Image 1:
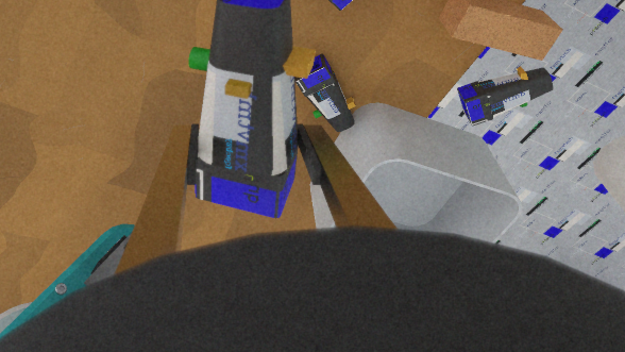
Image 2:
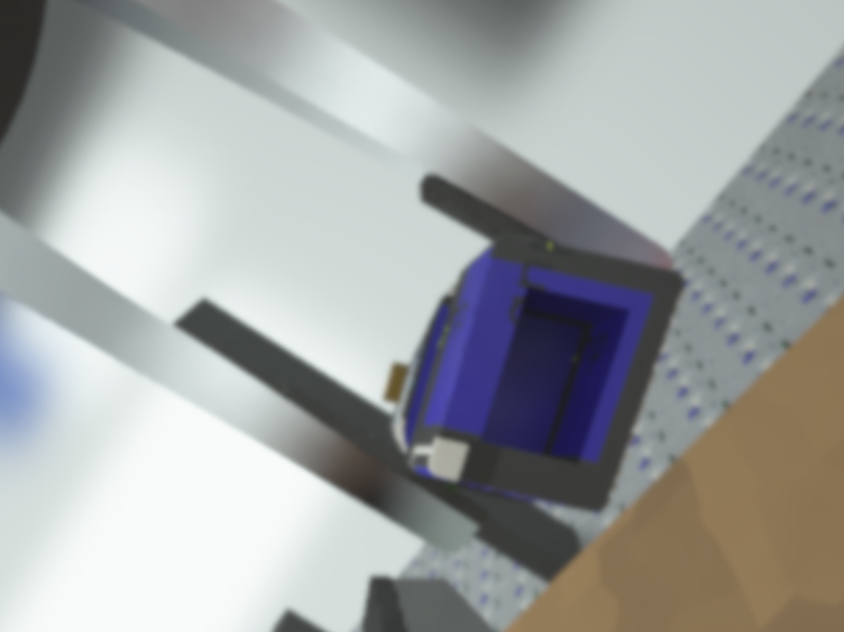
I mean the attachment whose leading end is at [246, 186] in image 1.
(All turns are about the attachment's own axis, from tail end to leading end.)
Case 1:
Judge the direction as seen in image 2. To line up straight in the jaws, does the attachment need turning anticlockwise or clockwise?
Clockwise
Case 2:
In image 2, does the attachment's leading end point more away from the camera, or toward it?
Toward
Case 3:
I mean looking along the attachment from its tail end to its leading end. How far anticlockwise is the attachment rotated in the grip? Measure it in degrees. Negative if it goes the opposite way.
-20
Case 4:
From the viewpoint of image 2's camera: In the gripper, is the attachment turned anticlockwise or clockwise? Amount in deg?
Anticlockwise, 20 deg
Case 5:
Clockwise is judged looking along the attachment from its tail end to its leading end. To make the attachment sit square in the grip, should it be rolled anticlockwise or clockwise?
Anticlockwise
